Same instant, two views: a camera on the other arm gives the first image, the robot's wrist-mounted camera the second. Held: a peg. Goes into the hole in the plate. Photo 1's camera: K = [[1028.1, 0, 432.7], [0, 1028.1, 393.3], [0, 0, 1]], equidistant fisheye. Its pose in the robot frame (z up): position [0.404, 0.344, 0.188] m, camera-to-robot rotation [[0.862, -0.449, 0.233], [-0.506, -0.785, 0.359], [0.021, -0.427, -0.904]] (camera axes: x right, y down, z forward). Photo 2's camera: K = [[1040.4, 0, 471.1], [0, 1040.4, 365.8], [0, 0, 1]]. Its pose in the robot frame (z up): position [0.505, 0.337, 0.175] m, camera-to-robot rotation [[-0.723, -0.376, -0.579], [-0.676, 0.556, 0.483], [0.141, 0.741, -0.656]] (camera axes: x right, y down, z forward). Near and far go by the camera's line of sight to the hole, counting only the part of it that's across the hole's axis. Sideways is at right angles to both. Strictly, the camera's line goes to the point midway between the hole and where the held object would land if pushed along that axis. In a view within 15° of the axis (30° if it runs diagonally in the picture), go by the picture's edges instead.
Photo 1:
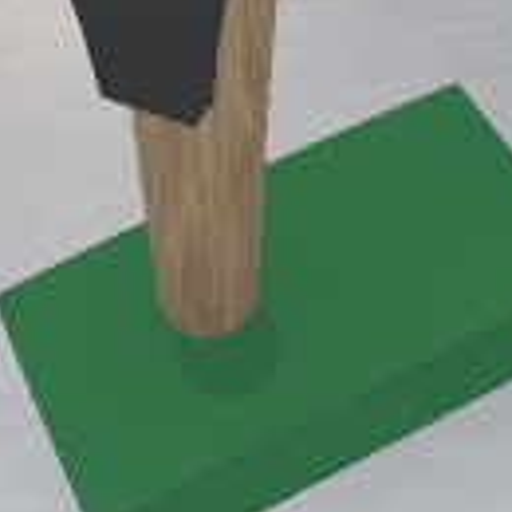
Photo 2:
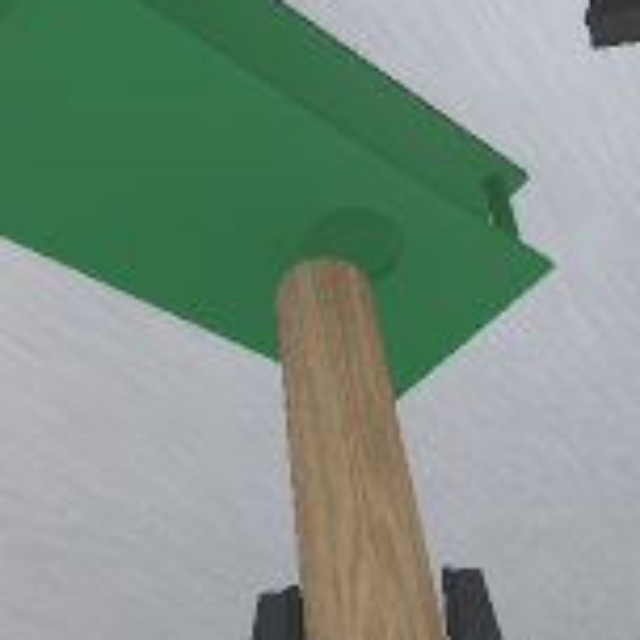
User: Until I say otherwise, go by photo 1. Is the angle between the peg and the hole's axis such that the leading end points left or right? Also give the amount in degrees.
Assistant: Left, 6 degrees
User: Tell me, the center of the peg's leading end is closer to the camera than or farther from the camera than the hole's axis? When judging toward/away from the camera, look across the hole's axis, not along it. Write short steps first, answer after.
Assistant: Photo 1: leading end at [208, 295], hole at [228, 348]
Photo 2: leading end at [322, 292], hole at [353, 247]
Let g be the gap along the axis, d the offset away from photo 1's camera, and s the offset to the right in photo 1
s ≈ -0.5 mm
In photo 1 it looks 10.0 mm out along the axis: 0.49 g + 0.87 d = 10.0
In photo 2 it looks -6.4 mm across the axis (right is positive): -0.78 d - 0.62 s = -6.4
Solving: g = 5.1 mm, d = 8.6 mm
Final answer: Farther
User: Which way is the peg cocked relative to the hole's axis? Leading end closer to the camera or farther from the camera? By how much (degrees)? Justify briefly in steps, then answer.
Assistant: Leading end at [208, 295]
50 mm back along its center line: [201, 139]
If it were straight, that would be at [148, 106]
The difference has a component of 42.4 px closer to the camera
At about 5.48 px/mm, that's 42.4 / 5.48 = 7.7 mm
Its back end leans asin(7.7 / 50) = 9° that way, so its leading end points farther from the camera
Final answer: Farther, 9 degrees
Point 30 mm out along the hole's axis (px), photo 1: [198, 255]
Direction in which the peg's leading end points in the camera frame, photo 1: [-0.18, 0.32, 0.93]
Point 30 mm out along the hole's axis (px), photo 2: [365, 368]
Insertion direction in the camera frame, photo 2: [-0.14, -0.74, 0.66]
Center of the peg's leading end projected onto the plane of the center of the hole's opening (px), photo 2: [321, 273]
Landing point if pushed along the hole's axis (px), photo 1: [212, 309]
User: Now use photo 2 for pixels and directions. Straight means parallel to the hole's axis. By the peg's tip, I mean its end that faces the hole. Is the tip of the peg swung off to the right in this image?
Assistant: No.
